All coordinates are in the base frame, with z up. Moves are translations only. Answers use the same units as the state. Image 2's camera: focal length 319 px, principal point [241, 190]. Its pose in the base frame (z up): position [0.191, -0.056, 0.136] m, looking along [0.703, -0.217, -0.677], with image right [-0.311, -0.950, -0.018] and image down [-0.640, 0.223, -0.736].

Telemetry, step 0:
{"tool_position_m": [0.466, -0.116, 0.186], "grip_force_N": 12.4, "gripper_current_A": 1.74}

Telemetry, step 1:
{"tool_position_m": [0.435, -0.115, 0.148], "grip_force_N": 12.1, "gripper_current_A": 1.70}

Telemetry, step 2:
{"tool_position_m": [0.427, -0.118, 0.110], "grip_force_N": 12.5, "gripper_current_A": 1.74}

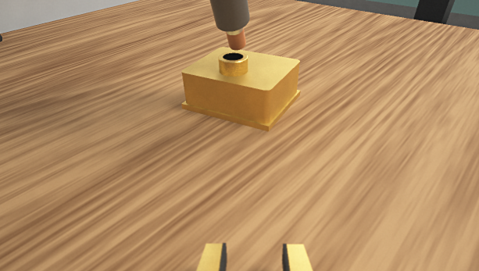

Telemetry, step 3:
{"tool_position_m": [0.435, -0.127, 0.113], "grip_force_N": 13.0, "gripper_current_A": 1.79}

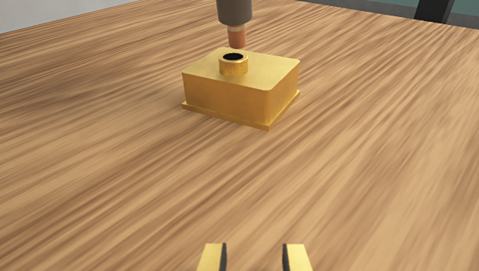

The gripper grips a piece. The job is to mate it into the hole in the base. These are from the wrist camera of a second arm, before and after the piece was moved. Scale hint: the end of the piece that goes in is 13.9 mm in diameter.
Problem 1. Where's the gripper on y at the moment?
-0.127 m
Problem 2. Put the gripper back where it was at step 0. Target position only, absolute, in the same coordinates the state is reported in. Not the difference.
[0.466, -0.116, 0.186]
